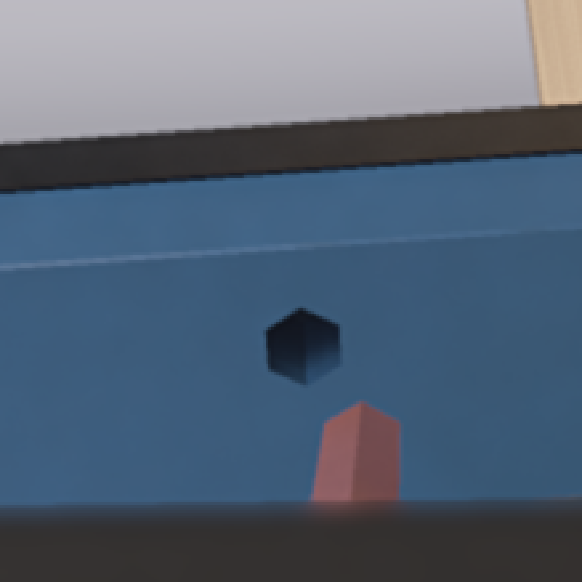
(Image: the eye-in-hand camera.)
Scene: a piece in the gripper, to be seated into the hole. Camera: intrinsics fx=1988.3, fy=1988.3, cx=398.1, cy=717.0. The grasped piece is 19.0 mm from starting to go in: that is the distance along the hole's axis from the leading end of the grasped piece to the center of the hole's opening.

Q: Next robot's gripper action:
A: Swing the piece's tail end 4° to the right and 9° away from the viewer, pivoting on its tip. Turn it 2° anticlockwise, as seen from its tail end. Move the piece 5.3 mm to the left and 2.1 mm toward the viewer. Then slide it straight in.
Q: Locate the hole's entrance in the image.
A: (303, 347)
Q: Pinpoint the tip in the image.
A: (363, 441)
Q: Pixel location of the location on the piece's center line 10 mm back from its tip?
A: (359, 474)
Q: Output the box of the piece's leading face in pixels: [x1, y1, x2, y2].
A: [330, 408, 395, 474]
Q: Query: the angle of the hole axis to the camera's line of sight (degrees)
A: 24
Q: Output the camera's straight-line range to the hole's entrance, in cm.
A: 21.7 cm
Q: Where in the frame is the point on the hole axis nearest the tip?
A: (308, 426)
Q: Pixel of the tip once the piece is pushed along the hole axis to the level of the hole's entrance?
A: (354, 361)
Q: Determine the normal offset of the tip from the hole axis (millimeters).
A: 5.7
